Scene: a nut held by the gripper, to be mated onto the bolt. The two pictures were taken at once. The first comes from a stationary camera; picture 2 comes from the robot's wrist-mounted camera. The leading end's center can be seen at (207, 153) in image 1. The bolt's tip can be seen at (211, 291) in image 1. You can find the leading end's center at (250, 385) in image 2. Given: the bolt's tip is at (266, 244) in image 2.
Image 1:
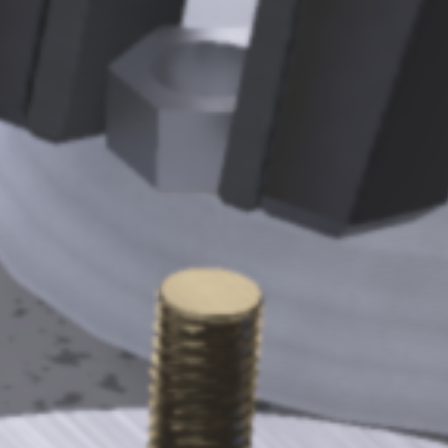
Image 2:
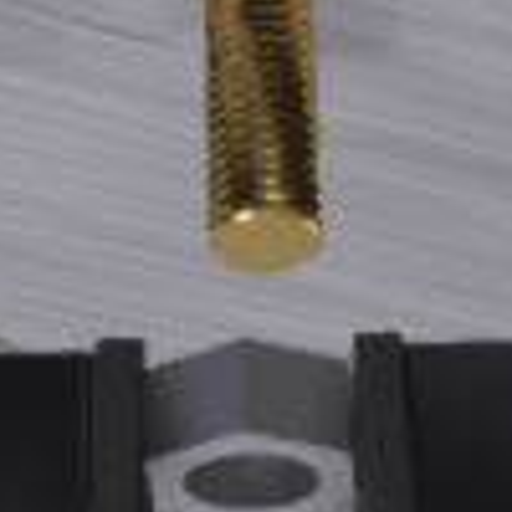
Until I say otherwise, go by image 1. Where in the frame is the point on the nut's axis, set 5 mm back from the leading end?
(210, 70)

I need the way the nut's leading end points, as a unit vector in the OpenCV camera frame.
[-0.02, 0.82, 0.57]

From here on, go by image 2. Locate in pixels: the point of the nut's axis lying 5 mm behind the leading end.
(251, 480)

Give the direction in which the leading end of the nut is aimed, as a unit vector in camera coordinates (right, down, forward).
[-0.02, -0.86, 0.52]

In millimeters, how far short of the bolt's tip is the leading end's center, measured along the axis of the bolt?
8.0 mm

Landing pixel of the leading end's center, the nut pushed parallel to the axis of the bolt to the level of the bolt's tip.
(247, 244)

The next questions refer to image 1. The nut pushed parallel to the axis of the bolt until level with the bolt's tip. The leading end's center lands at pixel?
(197, 285)
